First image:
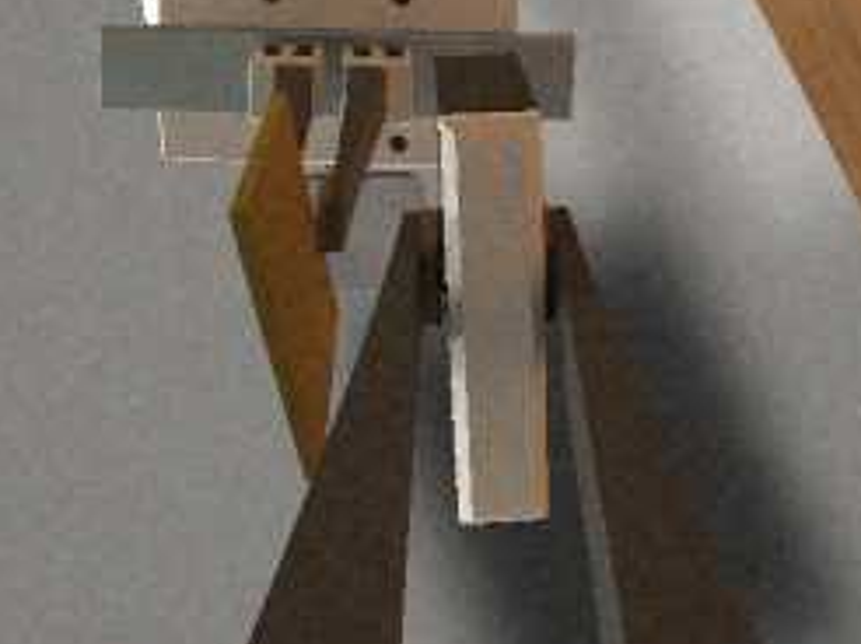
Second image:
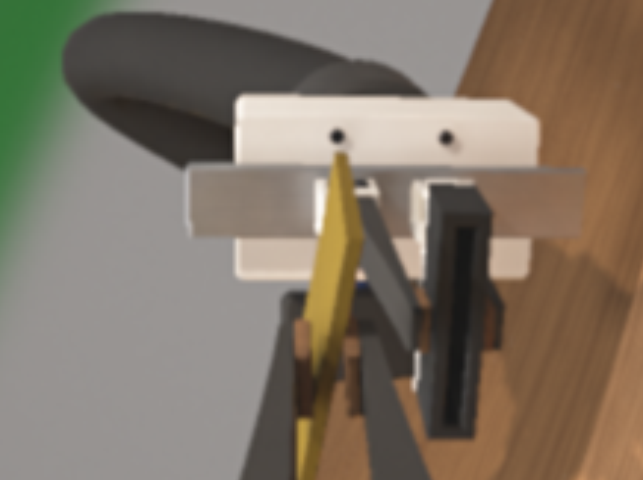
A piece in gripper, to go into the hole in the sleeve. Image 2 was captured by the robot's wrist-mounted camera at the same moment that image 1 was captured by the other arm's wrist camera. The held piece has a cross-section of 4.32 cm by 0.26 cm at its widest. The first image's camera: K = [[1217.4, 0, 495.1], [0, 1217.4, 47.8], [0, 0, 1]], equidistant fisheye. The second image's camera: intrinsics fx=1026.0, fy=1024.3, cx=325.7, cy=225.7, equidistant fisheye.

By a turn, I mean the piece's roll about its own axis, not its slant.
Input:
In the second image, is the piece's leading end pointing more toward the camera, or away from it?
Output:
away

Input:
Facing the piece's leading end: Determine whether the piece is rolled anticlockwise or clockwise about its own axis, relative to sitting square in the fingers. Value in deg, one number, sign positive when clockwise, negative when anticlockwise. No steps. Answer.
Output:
-12.8

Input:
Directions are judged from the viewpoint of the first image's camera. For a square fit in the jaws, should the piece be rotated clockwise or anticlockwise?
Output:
clockwise

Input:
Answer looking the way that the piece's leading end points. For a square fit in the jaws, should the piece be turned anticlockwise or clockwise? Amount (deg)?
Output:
anticlockwise, 12.8°

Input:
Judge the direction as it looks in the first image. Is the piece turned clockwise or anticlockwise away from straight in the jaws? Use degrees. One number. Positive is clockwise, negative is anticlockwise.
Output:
-12.8
